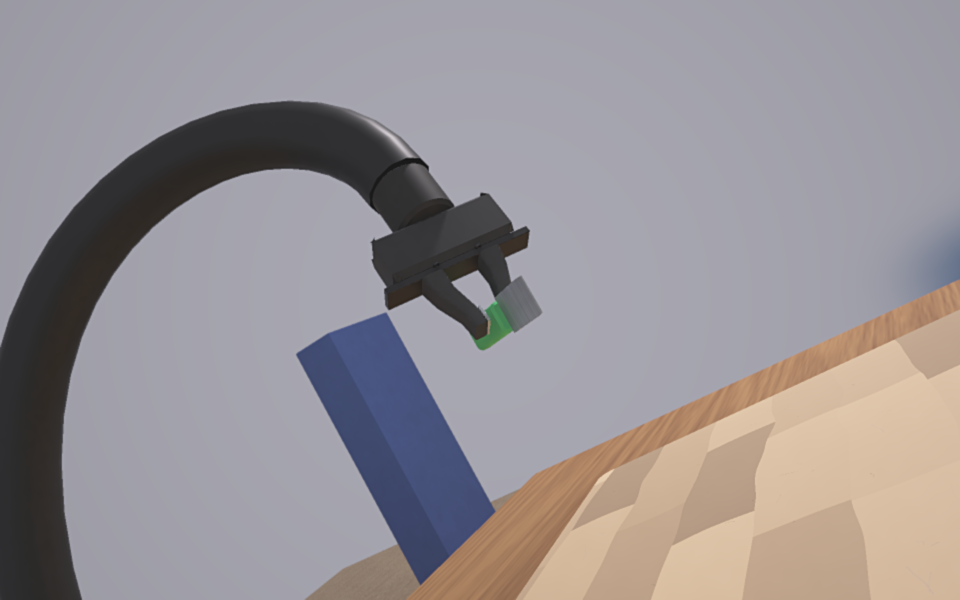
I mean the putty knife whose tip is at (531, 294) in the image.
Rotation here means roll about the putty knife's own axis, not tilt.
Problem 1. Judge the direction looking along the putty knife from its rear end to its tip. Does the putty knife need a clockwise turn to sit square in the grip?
no

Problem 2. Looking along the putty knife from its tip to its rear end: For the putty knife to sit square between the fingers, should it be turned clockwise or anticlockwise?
clockwise

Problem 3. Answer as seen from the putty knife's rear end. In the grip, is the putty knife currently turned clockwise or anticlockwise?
clockwise

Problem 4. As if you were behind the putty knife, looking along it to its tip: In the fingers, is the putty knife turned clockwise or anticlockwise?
clockwise
